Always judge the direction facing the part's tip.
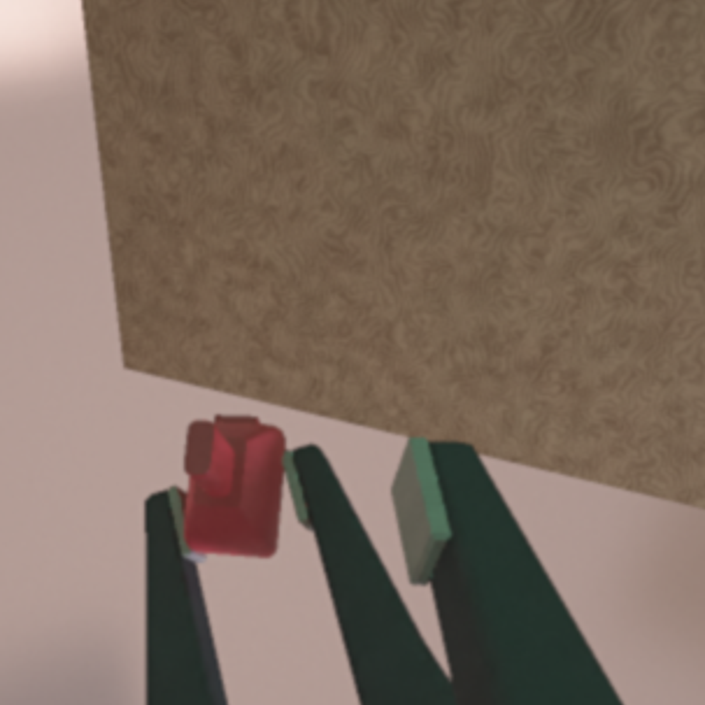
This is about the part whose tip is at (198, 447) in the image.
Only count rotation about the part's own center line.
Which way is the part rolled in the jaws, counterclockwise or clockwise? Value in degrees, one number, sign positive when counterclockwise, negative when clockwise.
-20
